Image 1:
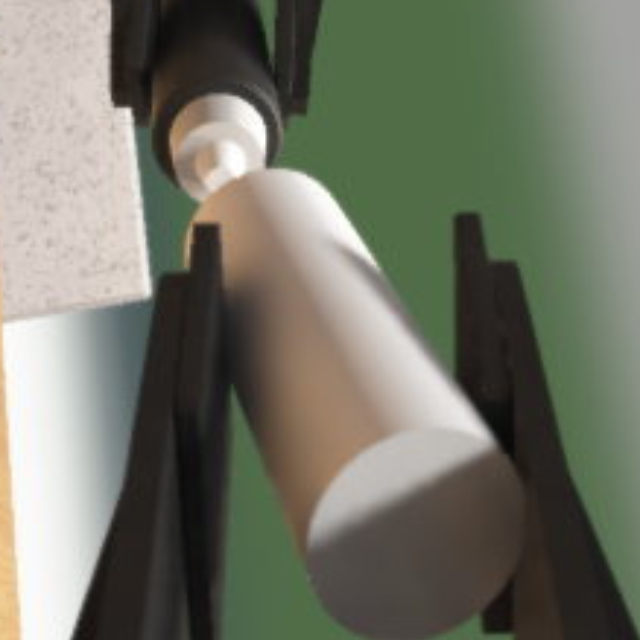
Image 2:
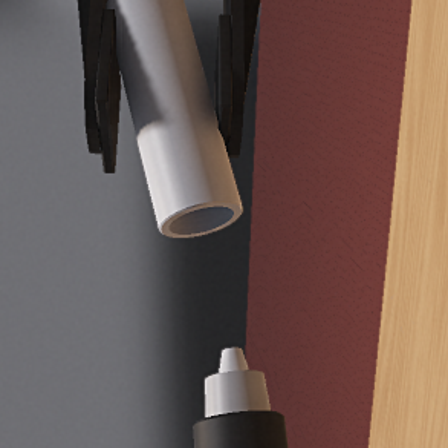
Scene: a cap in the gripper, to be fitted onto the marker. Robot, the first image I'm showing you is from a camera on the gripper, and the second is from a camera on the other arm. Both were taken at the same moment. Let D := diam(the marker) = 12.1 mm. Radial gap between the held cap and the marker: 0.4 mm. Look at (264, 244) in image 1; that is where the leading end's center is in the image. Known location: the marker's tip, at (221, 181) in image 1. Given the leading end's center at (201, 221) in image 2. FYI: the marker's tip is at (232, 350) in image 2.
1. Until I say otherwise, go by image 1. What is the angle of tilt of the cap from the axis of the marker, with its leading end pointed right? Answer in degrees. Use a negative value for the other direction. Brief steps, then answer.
Leading end at (264, 244)
50 mm back along its center line: (417, 532)
If it were straight, that would be at (306, 567)
The difference has a component of 114.2 px right
At about 14.0 px/mm, that's 114.2 / 14.0 = 8.2 mm
Its tail end leans asin(8.2 / 50) = 9° that way, so its leading end points left
=> -9
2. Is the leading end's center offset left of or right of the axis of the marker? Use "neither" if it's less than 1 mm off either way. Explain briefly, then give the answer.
Leading end at (264, 244), marker at (221, 181)
Gap along the axis ≈ 24.8 mm
Pushed straight on, it lands at (251, 148)
Its miss has a component of 34.0 px right
Scale that way ≈ 8.49 px/mm
Offset = 34.0 / 8.49 = 4.0 mm
=> Right
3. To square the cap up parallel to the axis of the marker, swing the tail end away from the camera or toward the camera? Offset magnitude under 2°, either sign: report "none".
none
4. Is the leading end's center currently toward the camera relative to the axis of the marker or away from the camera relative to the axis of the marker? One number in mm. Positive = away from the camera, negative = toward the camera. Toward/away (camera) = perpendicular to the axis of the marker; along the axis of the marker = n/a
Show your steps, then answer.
Image 1: leading end at (264, 244), marker at (221, 181)
Image 2: leading end at (201, 221), marker at (232, 350)
Let g be the gap along the axis, d the offset away from image 1's camera, and s the offset to the right in image 1
s ≈ 4.0 mm
In image 1 it looks 6.7 mm out along the axis: 0.41 g + 0.91 d - 0.02 s = 6.7
In image 2 it looks 25.1 mm out along the axis: 0.97 g - 0.24 d + 0.03 s = 25.1
Solving: g = 24.8 mm, d = -3.7 mm
=> -3.7
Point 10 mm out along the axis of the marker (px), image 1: (223, 218)
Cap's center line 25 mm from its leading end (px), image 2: (171, 108)
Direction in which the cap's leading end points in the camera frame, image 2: [0.26, 0.91, -0.31]
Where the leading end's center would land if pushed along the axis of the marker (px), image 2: (212, 346)
